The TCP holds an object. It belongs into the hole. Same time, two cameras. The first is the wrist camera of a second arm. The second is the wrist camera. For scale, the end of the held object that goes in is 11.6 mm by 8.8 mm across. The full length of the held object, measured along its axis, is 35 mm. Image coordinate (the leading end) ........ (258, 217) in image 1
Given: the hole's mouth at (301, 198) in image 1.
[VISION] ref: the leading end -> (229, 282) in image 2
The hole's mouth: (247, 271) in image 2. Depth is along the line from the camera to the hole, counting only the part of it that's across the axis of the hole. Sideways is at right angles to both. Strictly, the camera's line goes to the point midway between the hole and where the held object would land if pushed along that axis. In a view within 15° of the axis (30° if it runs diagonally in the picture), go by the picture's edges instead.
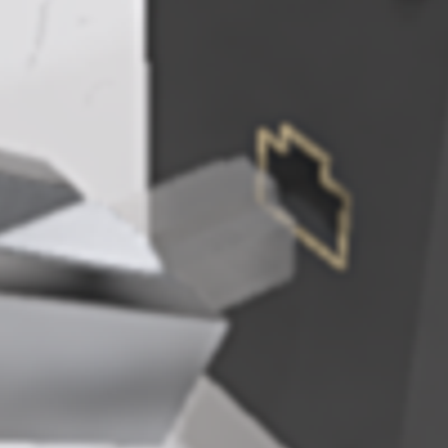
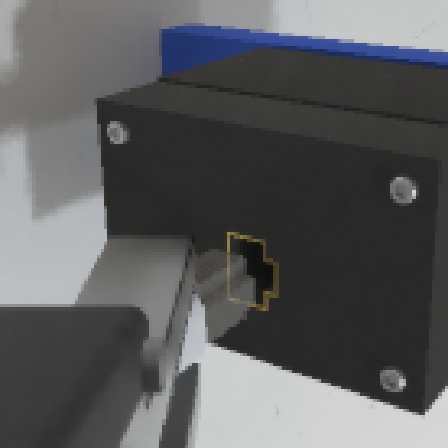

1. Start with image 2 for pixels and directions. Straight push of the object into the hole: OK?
Yes. It's lined up and straight, so guide it straight in.
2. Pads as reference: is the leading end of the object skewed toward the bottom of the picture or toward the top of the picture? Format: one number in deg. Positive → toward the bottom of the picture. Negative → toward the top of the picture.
0.1
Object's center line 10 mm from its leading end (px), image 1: (172, 254)
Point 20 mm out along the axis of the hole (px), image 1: (129, 272)
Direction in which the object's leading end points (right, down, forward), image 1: [0.82, -0.41, 0.41]
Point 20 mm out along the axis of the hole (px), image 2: (176, 317)
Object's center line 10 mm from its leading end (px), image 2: (195, 305)
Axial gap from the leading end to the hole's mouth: 5 mm
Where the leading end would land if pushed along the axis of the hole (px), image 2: (246, 271)
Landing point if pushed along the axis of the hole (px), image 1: (301, 199)
